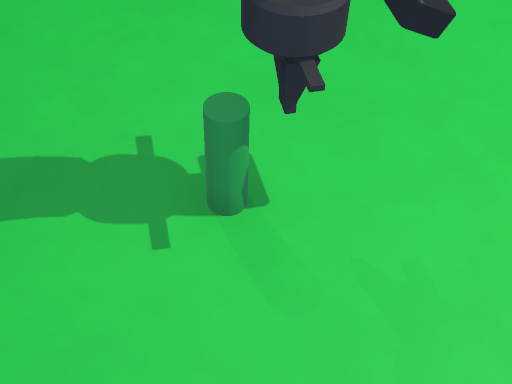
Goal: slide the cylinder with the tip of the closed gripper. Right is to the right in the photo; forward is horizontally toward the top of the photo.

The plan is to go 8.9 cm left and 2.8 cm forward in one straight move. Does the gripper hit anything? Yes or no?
Yes
